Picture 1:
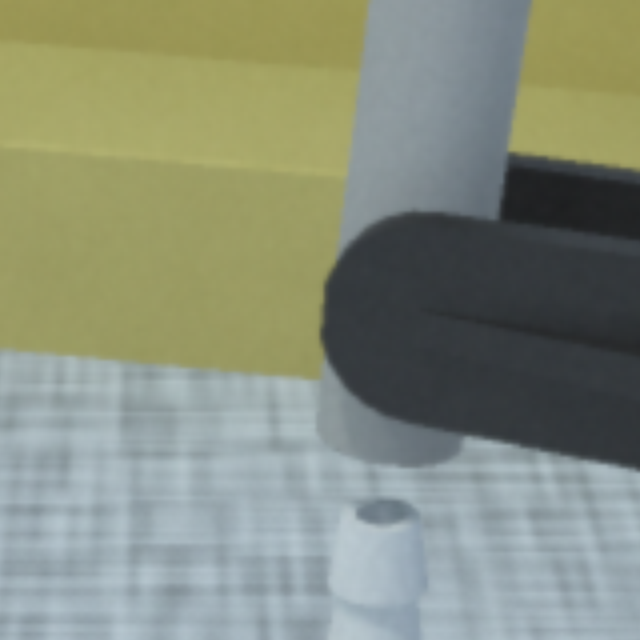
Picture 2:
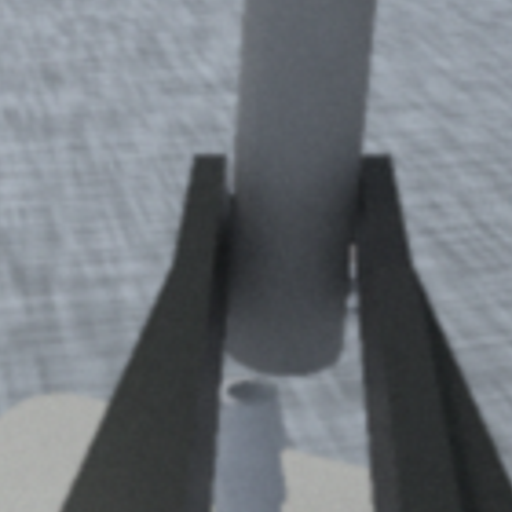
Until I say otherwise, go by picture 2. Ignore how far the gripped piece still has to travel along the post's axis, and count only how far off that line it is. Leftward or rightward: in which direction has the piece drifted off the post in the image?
Rightward

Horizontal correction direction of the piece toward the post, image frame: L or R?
L

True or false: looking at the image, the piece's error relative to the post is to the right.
True

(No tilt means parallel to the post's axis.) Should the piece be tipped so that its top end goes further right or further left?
left

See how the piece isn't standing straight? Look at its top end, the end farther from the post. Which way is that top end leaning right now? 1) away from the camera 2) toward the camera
2

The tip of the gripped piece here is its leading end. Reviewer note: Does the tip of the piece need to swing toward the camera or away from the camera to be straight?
The tip needs to swing 5° toward the camera.
